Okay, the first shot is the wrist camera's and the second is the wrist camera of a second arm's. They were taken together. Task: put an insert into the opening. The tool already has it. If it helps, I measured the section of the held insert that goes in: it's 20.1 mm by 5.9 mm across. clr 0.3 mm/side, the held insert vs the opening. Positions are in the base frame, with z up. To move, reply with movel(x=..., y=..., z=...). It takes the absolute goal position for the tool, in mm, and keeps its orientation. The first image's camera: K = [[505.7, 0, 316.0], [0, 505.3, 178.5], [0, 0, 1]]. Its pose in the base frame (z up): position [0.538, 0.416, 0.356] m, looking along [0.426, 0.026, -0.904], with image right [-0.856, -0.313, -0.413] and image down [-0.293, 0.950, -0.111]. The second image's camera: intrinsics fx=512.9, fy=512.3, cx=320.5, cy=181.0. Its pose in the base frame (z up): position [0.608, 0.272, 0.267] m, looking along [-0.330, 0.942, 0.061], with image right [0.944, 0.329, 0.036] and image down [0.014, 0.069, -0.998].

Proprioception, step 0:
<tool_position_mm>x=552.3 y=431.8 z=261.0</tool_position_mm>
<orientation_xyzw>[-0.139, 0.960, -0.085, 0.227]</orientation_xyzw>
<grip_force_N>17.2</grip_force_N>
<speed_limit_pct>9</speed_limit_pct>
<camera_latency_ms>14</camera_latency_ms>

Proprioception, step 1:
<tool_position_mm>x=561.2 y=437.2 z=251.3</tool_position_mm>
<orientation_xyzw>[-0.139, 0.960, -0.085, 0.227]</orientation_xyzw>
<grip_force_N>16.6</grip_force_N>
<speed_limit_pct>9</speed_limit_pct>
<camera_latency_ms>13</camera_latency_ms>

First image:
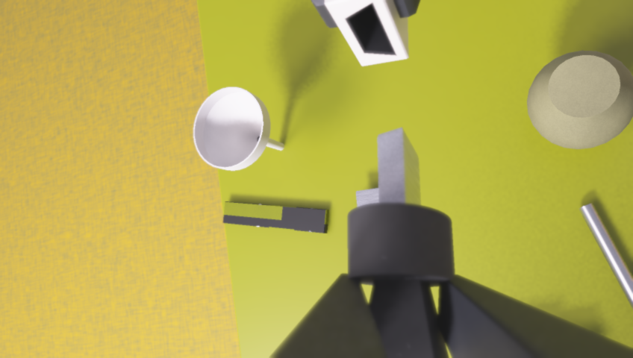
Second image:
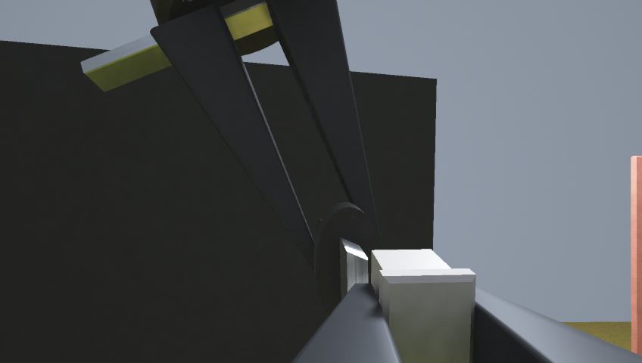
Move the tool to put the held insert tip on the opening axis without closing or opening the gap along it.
movel(x=566.4, y=438.7, z=254.6)
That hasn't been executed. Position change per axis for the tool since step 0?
x=8.9 y=5.4 z=-9.7
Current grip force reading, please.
16.6 N
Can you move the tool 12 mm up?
movel(x=561.2, y=437.2, z=263.3)
